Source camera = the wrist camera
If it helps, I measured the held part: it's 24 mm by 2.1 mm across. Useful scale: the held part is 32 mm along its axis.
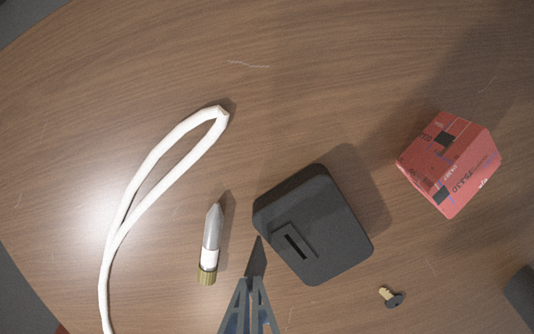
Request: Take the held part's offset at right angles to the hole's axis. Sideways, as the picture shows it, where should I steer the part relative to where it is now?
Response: Further right
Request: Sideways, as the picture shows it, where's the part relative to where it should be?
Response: Too far left
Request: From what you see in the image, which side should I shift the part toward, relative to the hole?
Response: The right
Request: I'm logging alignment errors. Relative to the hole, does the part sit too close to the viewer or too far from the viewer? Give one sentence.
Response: It sits too close to the viewer.
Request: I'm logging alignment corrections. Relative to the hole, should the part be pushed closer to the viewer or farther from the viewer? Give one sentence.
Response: It should be pushed farther from the viewer.
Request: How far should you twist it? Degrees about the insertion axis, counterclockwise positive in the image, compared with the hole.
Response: +24.8
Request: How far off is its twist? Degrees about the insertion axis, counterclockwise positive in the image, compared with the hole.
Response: -24.8
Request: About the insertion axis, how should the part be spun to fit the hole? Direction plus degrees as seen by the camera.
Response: CCW 24.8°
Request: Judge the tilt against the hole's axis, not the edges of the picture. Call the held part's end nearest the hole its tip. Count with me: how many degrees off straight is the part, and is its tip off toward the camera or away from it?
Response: 5.9 degrees, toward the camera.
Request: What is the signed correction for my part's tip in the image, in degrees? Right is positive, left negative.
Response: -14.2°
